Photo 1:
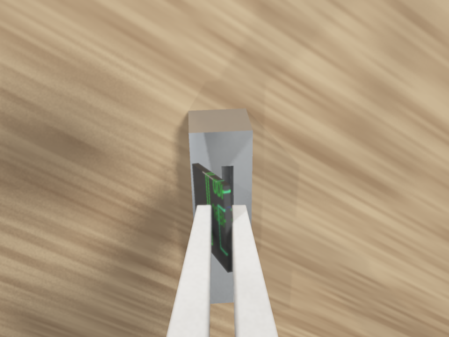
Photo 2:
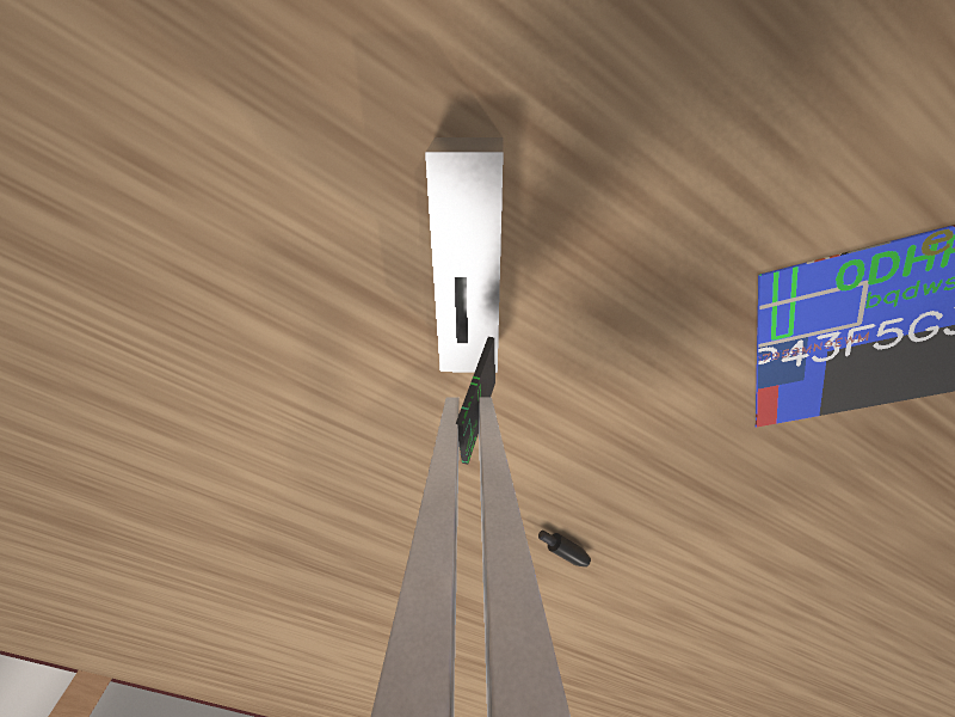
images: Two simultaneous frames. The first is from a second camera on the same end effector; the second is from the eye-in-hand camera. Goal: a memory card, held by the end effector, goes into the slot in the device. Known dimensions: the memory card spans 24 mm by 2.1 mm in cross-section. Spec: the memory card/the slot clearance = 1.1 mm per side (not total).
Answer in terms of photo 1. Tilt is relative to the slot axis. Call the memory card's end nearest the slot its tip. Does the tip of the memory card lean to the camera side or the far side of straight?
It leans to the far side, by 15°.
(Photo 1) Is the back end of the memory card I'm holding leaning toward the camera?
Yes.
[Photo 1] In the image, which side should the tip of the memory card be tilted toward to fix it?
Right
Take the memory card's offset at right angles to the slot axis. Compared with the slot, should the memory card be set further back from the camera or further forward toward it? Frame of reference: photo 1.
Further back
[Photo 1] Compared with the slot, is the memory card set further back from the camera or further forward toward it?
Further forward
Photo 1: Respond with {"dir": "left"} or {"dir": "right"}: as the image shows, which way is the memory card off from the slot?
{"dir": "left"}
